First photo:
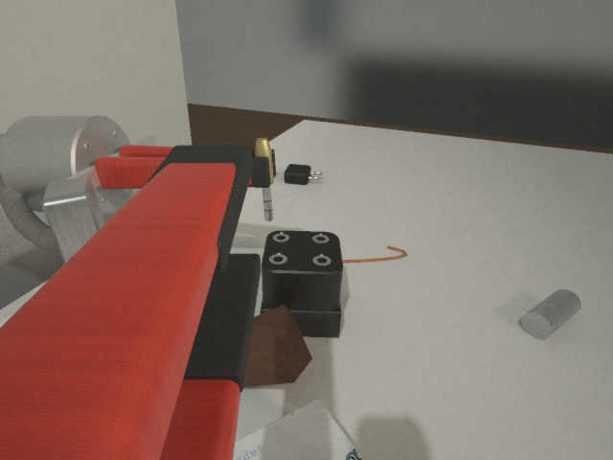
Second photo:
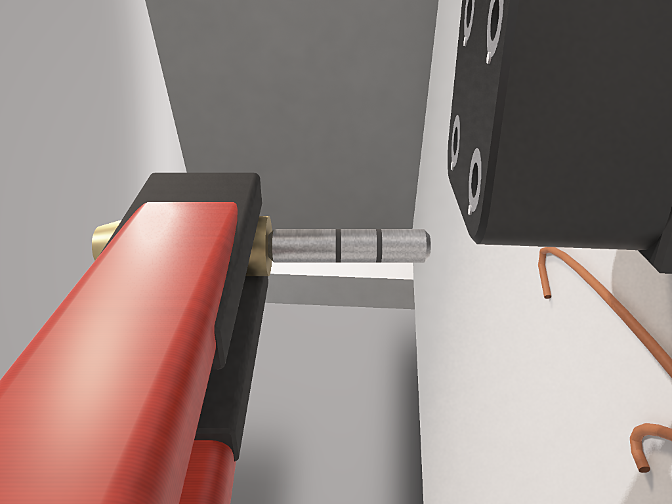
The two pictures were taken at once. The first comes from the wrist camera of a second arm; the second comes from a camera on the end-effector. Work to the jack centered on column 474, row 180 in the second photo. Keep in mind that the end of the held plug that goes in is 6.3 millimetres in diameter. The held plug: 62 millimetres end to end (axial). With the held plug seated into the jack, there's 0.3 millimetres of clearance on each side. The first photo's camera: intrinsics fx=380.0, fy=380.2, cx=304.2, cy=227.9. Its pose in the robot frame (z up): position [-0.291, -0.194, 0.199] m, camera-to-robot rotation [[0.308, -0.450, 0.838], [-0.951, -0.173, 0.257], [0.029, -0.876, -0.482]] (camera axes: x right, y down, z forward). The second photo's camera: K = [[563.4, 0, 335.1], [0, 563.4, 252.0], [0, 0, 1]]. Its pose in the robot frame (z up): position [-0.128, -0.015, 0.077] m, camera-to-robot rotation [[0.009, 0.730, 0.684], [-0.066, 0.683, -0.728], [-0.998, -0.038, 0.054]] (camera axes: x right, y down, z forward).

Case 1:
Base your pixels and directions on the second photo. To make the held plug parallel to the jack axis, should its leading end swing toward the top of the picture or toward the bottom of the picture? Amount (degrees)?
Down, 2 degrees
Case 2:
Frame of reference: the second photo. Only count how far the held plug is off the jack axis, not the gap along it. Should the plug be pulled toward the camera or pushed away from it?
pushed
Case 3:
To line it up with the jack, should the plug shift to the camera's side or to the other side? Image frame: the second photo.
the other side
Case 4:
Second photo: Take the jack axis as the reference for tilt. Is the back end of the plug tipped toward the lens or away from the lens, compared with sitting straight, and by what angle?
Toward the lens, 3°
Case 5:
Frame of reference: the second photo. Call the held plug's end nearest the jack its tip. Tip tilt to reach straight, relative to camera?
3° toward the camera.
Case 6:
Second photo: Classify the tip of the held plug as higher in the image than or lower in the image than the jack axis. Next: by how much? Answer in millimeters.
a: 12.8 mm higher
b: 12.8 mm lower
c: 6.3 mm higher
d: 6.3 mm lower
b
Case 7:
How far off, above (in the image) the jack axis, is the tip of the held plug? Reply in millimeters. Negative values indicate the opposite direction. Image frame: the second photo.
-12.8
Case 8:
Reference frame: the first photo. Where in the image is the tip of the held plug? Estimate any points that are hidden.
(269, 220)
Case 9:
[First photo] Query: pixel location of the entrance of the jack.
(281, 237)
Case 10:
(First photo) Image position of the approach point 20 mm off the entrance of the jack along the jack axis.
(280, 213)
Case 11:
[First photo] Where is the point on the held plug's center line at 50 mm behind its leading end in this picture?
(263, 156)
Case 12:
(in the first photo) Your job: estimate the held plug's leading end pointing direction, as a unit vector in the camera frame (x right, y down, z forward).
[0.04, 0.88, 0.47]
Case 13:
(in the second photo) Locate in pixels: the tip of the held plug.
(428, 245)
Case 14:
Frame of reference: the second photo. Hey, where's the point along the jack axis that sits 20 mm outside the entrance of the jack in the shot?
(371, 177)
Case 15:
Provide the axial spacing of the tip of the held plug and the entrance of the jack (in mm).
8.9 mm
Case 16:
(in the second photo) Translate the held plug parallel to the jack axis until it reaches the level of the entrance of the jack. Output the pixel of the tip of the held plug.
(476, 247)
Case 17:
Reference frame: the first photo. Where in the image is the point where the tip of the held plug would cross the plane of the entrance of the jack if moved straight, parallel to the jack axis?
(269, 230)
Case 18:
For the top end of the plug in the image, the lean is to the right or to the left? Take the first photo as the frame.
left
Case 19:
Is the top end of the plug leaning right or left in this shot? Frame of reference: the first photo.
Left.
